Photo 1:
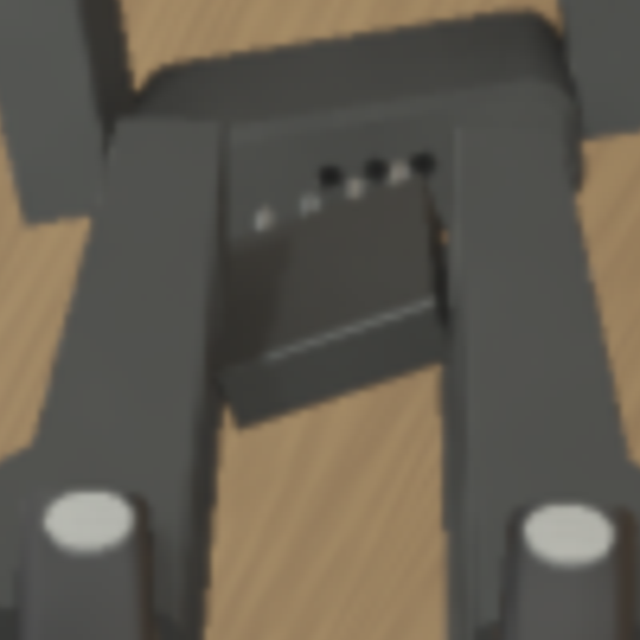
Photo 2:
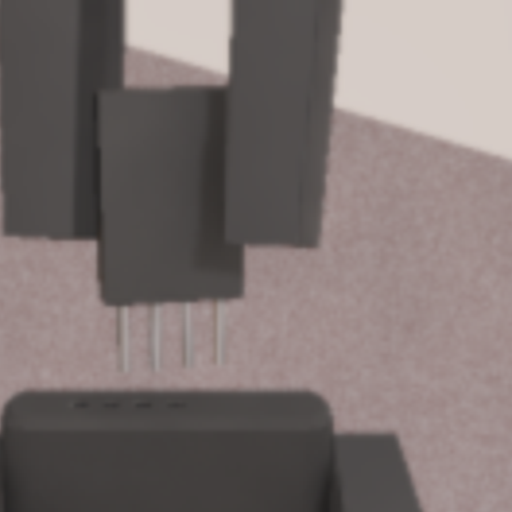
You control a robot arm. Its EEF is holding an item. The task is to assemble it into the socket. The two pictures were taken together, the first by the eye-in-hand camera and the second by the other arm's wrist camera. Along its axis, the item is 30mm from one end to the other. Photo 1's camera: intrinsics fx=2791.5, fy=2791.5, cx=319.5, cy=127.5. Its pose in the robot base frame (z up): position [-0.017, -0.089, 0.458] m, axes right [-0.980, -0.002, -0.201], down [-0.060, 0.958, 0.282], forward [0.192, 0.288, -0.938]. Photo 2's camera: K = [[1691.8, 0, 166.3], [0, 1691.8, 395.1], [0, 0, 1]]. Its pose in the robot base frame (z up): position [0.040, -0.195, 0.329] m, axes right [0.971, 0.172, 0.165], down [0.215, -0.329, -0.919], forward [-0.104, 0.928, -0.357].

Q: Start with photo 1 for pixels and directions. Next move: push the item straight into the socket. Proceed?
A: No. Tilt the item's tail end 2° to the left and 5° toward the viewer, pivoting on its tip. Twist it 11° clockwise, as seen from its tail end. Move the item 5 mm to the right and 1 mm toward the viewer. Then guide it straight in.
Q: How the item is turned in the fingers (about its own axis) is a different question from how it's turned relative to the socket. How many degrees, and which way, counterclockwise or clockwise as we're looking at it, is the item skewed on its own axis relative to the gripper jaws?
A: 22 degrees counterclockwise
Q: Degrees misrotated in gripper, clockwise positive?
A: -22°
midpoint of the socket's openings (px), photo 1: [399, 168]
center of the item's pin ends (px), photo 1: [333, 194]
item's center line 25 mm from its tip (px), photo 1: [334, 336]
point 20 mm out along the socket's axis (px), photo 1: [397, 251]
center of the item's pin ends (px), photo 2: [172, 367]
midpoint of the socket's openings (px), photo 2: [127, 403]
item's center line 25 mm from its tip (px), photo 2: [167, 134]
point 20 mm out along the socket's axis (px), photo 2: [126, 225]
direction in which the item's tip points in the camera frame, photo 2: [0.02, 0.96, 0.27]
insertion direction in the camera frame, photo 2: [0.00, 0.94, 0.35]
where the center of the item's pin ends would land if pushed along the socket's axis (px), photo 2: [172, 404]
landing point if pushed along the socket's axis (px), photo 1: [335, 177]
